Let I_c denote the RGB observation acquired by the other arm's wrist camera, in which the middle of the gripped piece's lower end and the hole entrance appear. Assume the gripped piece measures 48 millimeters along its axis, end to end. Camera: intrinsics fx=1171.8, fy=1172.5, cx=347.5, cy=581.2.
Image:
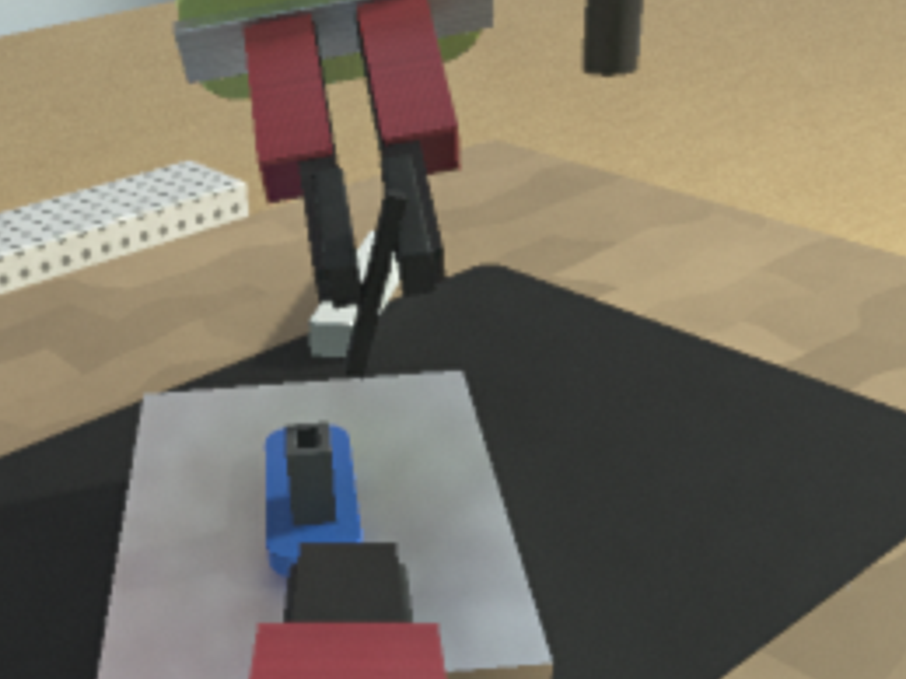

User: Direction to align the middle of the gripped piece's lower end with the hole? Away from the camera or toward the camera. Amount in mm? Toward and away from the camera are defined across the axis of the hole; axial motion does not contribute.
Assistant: toward, 14.3 mm

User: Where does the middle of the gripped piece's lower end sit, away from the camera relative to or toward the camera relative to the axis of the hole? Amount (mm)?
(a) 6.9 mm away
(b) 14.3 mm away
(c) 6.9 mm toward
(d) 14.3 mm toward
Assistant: b

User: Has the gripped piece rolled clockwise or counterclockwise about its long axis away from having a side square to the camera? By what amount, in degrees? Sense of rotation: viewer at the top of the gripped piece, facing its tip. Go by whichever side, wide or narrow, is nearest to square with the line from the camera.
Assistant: Unclear from this view: somewhere between 11° clockwise and 36° counterclockwise. I'd look again from closer, or from another side.

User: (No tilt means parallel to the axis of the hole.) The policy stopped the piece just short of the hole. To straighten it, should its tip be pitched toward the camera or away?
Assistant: Its tip should be pitched away from the camera.

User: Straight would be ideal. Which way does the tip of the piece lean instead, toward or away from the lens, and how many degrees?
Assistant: Toward the lens, 8°

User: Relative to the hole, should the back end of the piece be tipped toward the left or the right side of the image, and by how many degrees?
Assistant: Toward the left side, 16 degrees

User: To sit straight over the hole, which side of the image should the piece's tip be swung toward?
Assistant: Right

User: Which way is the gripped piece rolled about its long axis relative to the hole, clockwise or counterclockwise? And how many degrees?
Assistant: Unclear from this view: somewhere between 5° clockwise and 42° counterclockwise. A closer look or another angle would help.
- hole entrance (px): (307, 437)
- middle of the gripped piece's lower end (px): (353, 371)
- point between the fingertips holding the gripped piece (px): (381, 281)
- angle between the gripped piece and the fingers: 63°
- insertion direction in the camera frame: [0.05, 0.80, 0.60]
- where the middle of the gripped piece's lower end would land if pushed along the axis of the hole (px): (355, 408)
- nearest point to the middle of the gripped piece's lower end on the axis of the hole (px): (304, 400)
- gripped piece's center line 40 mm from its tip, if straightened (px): (345, 227)
